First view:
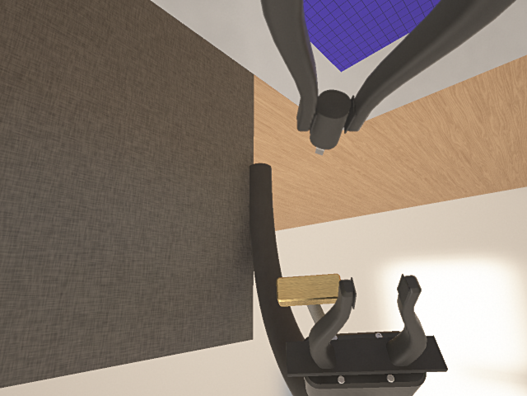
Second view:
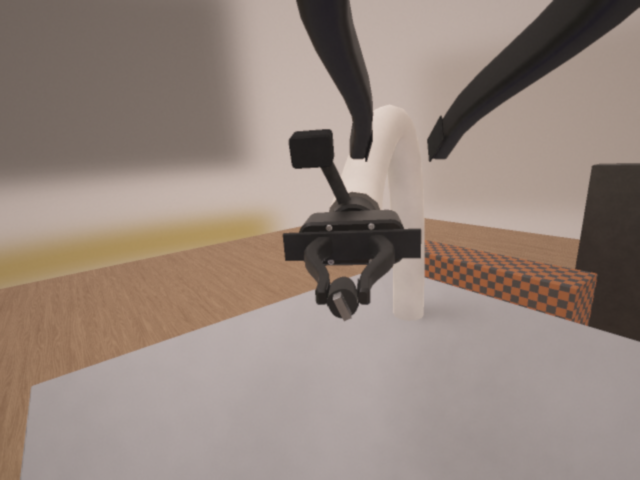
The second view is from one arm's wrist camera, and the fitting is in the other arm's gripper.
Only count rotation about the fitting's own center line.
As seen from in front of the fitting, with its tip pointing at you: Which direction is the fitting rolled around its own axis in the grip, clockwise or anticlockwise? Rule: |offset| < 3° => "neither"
Anticlockwise

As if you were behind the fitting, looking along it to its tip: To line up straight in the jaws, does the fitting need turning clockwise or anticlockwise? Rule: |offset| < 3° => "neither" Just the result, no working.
Anticlockwise

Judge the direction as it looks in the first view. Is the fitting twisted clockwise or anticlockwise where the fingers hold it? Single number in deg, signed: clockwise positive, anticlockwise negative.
+23
